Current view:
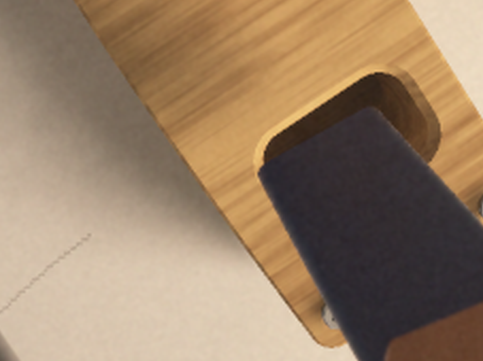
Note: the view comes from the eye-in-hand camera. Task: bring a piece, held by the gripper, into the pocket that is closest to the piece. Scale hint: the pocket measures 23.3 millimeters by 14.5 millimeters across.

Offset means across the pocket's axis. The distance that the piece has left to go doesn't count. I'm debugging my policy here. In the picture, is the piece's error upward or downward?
Upward

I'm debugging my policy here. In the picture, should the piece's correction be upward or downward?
Downward

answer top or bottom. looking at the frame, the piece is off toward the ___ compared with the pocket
top

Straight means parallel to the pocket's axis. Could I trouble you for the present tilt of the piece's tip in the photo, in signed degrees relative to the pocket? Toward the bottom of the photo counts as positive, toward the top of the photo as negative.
-9°

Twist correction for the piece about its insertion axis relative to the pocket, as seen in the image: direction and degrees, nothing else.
counterclockwise 5°

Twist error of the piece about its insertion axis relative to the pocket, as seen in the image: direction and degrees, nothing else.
clockwise 5°

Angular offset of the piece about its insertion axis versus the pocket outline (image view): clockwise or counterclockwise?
clockwise

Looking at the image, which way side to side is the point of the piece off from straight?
Left

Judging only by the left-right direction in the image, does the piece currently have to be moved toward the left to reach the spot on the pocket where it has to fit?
No

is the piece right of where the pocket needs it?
no
